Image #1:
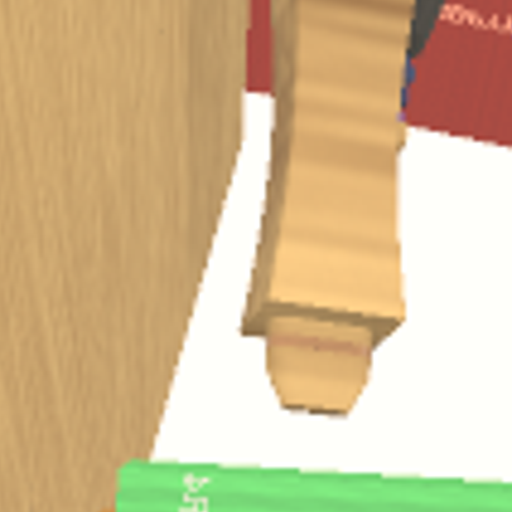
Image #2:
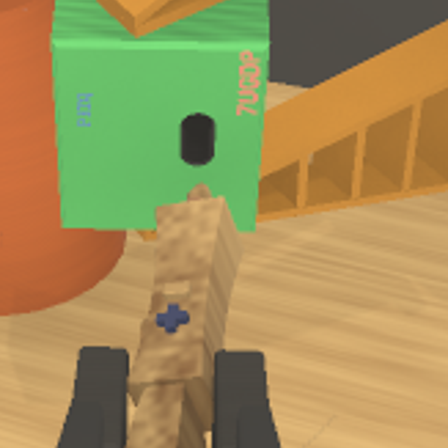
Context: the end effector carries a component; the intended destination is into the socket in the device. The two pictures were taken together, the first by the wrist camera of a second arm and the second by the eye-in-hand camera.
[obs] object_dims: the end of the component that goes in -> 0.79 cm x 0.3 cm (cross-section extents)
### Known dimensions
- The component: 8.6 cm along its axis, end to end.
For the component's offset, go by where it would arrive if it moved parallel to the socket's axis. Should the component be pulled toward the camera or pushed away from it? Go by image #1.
pushed
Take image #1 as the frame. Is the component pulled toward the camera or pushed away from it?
pulled
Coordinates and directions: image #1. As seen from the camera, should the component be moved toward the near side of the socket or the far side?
far
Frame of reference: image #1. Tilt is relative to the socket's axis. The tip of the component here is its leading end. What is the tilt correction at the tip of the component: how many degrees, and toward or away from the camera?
6° away from the camera
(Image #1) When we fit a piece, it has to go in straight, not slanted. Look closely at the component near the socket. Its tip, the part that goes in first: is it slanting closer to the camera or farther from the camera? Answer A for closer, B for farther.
A
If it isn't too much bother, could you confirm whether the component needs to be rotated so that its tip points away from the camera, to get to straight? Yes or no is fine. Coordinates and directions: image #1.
Yes
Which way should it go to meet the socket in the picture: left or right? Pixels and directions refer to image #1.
Right
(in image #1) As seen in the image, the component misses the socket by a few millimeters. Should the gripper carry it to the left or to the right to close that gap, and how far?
To the right, 5.8 mm
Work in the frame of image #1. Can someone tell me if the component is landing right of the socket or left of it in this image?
It's landing left of it.
